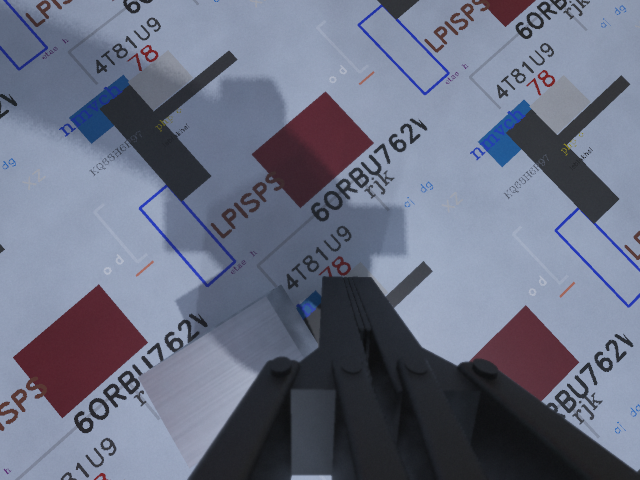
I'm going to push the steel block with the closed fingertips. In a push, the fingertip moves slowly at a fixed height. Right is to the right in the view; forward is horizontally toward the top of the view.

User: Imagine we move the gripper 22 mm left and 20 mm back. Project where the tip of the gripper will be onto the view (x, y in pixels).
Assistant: (299, 342)

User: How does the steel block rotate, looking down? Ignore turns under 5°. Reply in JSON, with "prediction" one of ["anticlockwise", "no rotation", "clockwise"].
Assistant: {"prediction": "clockwise"}
